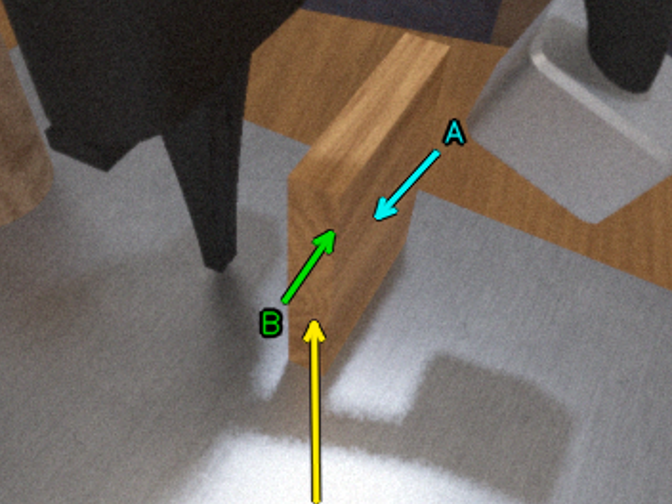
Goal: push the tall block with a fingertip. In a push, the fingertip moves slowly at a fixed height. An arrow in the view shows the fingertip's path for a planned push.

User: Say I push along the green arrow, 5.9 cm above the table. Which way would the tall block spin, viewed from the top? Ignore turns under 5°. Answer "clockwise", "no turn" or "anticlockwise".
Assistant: no turn
